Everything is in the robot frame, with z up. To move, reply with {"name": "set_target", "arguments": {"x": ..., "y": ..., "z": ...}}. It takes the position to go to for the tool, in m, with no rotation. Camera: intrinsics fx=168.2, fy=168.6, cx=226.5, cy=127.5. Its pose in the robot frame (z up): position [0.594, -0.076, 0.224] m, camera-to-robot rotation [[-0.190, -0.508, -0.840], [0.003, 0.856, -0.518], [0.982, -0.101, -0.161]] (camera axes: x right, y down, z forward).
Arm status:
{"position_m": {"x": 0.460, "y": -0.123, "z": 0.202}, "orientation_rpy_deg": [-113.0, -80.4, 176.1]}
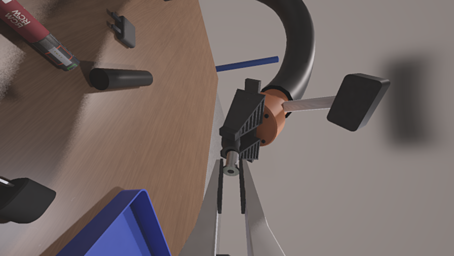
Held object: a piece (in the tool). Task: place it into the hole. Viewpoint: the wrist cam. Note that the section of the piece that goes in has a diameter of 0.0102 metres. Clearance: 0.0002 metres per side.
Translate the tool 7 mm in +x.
{"name": "set_target", "arguments": {"x": 0.467, "y": -0.123, "z": 0.202}}
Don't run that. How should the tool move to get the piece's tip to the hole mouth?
{"name": "set_target", "arguments": {"x": 0.454, "y": -0.127, "z": 0.199}}
